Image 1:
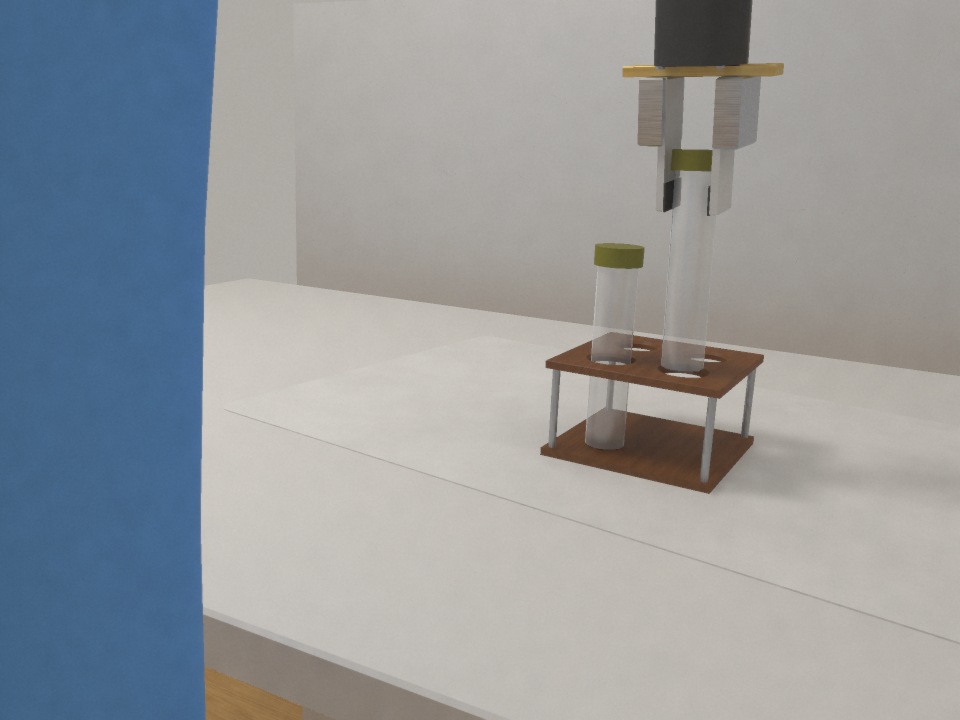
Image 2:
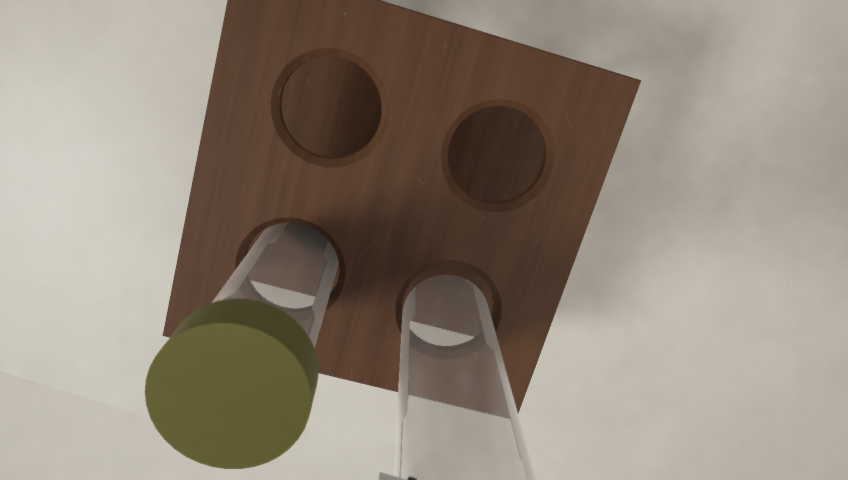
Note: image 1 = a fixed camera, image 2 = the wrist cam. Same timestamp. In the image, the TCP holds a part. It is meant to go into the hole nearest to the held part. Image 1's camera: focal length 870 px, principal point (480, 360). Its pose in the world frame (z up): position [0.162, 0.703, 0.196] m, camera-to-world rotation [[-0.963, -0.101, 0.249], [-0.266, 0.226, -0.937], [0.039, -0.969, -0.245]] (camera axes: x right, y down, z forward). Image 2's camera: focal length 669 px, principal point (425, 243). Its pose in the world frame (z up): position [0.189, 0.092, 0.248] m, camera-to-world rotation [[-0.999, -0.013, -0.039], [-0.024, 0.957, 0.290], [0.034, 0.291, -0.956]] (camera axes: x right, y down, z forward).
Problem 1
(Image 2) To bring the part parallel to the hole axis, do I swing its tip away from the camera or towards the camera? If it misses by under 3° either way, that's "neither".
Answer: neither

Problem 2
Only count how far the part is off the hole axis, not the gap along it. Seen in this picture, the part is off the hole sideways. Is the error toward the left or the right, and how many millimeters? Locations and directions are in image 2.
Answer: Toward the left, 1.1 mm

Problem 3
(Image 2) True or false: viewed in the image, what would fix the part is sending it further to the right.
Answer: True
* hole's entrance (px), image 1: (683, 370)
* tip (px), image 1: (682, 367)
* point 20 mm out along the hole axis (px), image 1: (686, 339)
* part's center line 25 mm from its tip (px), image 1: (685, 328)
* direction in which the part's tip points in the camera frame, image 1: [-0.02, 0.97, 0.23]
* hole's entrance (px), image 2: (448, 311)
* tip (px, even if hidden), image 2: (445, 314)
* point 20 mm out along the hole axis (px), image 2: (453, 339)
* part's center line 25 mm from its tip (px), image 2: (449, 351)
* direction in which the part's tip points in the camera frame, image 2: [-0.01, -0.28, 0.96]
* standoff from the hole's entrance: 1.8 mm
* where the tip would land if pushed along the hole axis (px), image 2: (445, 312)
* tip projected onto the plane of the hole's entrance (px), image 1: (681, 370)

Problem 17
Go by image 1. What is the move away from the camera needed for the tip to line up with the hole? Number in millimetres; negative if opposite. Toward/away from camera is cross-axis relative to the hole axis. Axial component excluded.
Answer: 0.3
